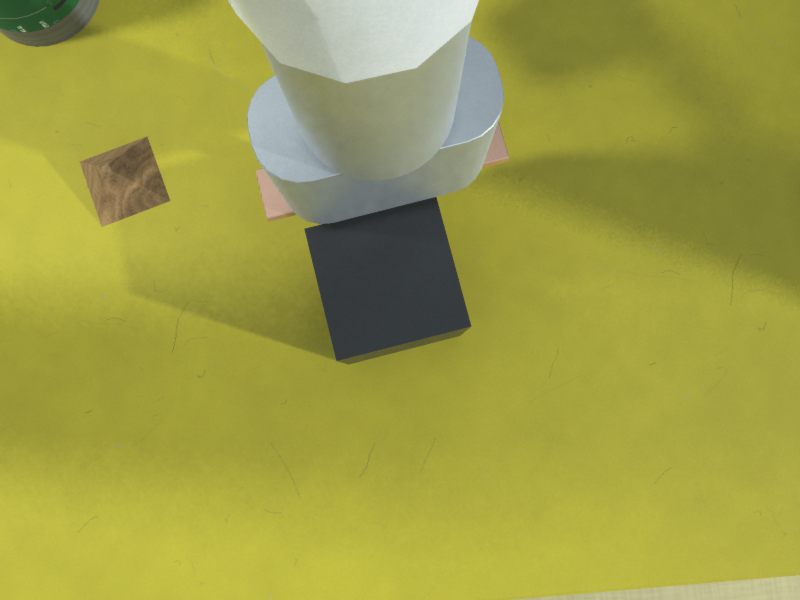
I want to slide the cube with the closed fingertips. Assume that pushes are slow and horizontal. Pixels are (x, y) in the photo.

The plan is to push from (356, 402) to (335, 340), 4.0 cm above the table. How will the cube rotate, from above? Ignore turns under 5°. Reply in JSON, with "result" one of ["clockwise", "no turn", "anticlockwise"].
{"result": "clockwise"}
